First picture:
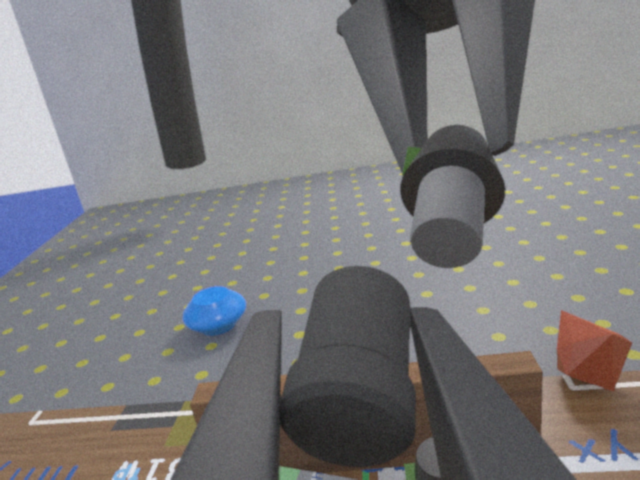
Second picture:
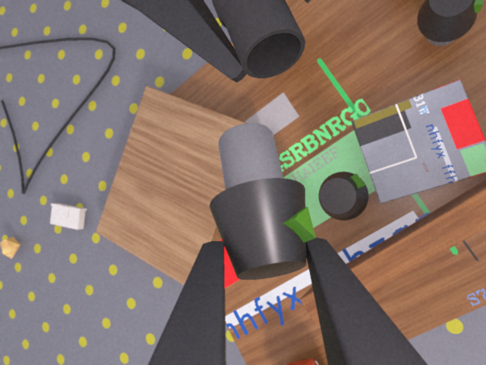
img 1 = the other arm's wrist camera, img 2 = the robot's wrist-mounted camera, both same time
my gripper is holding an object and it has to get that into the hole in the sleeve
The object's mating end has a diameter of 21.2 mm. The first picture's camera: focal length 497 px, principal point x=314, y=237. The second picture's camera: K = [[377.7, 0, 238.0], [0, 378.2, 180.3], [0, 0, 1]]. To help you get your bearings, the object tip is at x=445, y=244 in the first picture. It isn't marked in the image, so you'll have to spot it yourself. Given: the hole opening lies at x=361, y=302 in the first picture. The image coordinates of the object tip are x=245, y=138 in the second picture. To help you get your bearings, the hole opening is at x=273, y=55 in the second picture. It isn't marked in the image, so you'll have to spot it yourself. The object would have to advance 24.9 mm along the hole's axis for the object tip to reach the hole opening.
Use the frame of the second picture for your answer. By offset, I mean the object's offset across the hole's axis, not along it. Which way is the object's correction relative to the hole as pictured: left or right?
Right
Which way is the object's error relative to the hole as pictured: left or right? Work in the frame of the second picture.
Left
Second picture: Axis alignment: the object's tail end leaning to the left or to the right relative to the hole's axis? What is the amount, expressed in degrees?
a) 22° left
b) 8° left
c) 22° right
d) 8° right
b
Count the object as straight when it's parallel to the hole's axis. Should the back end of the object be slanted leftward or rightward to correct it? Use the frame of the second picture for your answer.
It should be slanted rightward.
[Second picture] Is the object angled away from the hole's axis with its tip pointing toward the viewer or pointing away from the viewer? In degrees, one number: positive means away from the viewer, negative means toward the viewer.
+3
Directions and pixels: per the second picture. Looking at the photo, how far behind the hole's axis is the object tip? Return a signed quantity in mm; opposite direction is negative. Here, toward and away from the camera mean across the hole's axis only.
+6.1
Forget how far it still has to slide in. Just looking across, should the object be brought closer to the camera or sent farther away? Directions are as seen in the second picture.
closer
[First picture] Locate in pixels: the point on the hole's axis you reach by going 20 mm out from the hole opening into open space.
x=367, y=256
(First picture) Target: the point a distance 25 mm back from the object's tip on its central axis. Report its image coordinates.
x=450, y=194
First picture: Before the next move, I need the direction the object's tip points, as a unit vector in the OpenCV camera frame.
[-0.26, 0.66, -0.71]
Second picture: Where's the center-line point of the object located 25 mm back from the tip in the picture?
x=257, y=198
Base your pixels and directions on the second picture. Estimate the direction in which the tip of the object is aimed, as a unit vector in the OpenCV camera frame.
[-0.16, -0.89, 0.42]
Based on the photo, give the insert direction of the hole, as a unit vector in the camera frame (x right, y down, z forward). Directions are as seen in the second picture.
[-0.30, -0.87, 0.39]
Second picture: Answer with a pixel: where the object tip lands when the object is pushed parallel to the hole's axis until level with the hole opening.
x=226, y=87
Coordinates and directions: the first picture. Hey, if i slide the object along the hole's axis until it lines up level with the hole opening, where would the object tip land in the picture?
x=449, y=302
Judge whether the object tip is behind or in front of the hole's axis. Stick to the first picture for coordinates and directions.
in front
